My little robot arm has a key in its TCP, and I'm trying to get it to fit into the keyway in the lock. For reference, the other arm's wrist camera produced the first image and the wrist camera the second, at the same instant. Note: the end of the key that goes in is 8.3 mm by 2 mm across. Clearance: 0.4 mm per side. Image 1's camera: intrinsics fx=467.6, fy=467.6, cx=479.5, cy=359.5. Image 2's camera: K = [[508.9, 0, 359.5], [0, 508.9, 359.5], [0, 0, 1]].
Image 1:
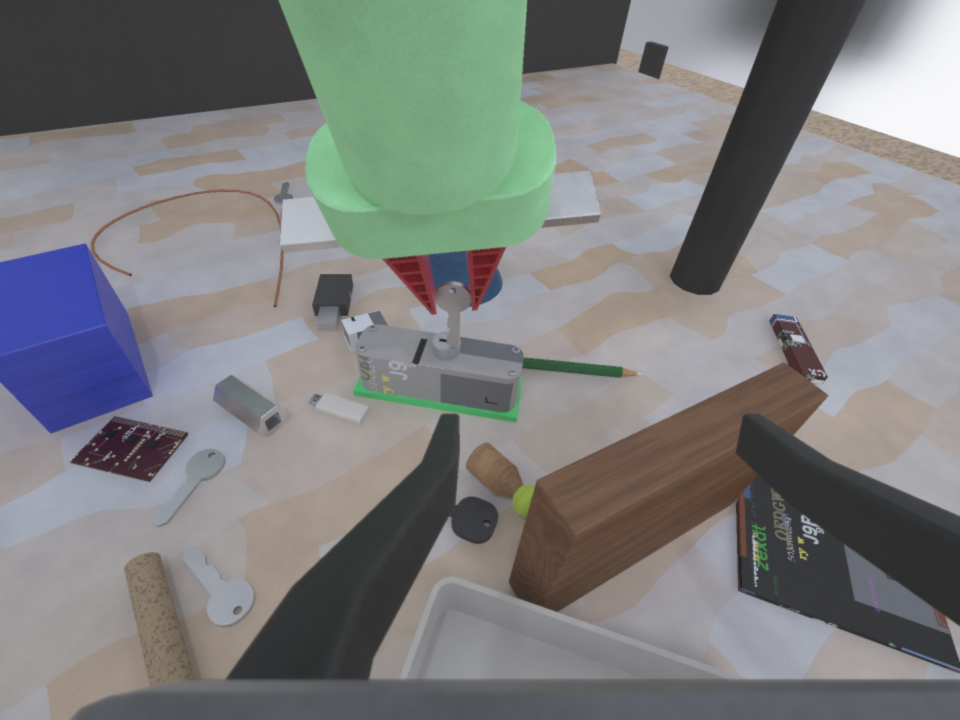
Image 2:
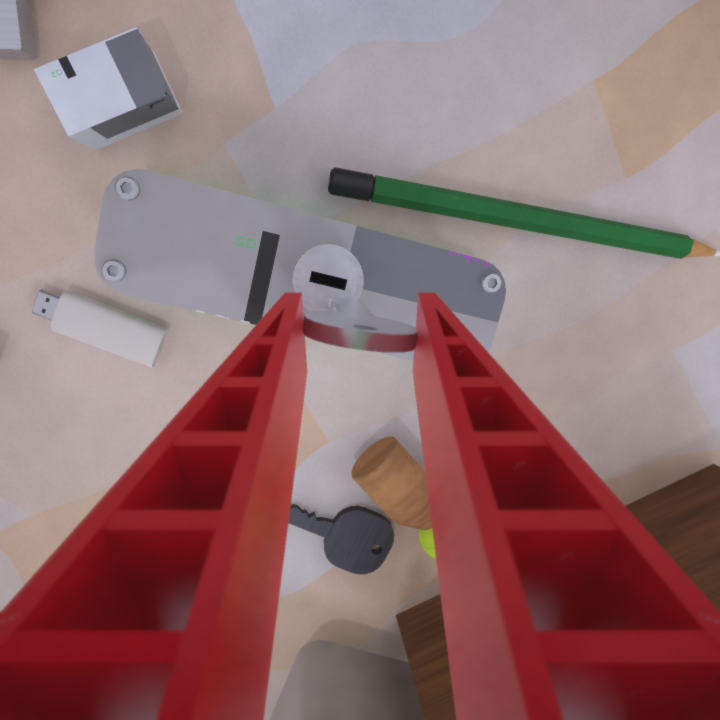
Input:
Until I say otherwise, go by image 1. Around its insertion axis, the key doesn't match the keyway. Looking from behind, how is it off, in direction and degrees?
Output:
Counter-clockwise by 6.2°
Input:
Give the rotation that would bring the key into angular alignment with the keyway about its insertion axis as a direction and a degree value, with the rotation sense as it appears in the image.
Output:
clockwise 6.2 deg
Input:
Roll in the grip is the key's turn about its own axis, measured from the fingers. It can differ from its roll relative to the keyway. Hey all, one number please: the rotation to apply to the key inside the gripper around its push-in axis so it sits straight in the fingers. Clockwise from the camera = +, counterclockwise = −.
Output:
-8.0°
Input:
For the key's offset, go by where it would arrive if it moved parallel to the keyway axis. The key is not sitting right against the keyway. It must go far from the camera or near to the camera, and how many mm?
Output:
Far from the camera, by 5.2 mm.
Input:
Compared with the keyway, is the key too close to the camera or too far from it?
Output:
Too close
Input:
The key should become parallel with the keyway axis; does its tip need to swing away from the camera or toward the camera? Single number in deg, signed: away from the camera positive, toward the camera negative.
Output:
-2.5
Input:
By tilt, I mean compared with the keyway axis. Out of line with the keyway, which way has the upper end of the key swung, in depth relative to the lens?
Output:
Toward the lens
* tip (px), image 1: (452, 345)
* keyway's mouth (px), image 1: (446, 340)
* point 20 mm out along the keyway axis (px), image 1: (446, 316)
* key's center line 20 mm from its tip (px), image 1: (453, 322)
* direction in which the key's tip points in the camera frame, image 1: [-0.05, 0.68, 0.74]
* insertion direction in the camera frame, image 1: [-0.06, 0.71, 0.70]
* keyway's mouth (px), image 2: (328, 280)
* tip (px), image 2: (344, 302)
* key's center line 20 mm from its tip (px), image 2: (350, 314)
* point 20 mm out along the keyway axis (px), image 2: (334, 284)
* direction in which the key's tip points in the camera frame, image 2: [-0.10, -0.23, 0.97]
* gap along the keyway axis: 0.7 mm
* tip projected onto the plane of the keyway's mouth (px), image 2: (343, 302)
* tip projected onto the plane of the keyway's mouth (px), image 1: (452, 346)
